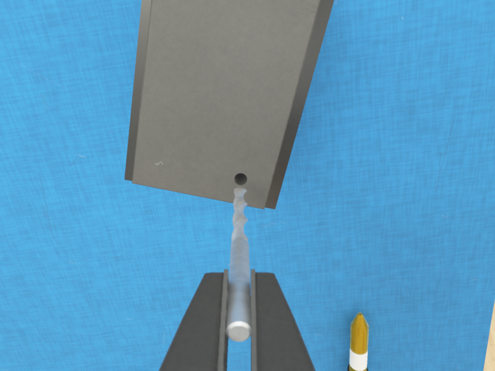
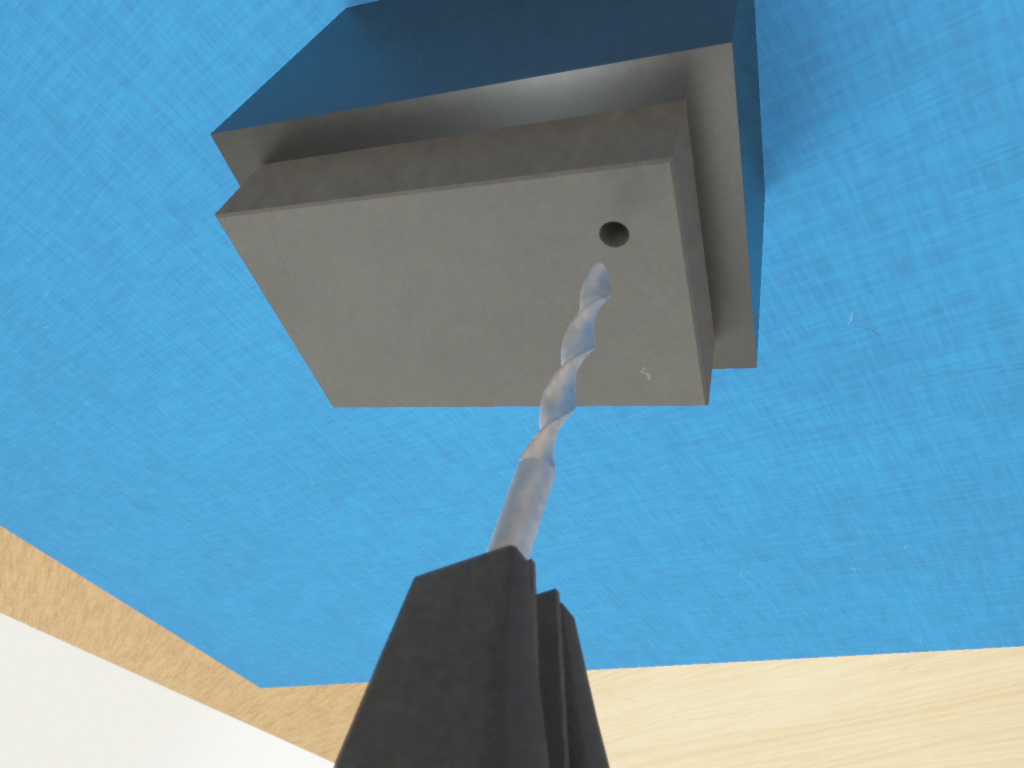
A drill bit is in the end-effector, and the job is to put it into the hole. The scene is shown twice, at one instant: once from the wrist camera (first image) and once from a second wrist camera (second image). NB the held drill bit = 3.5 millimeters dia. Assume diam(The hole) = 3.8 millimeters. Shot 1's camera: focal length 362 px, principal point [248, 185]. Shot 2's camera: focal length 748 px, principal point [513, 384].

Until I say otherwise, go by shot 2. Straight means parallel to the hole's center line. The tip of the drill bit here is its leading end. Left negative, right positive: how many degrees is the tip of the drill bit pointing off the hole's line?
1.9°

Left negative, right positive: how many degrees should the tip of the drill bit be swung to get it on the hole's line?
-1.9°
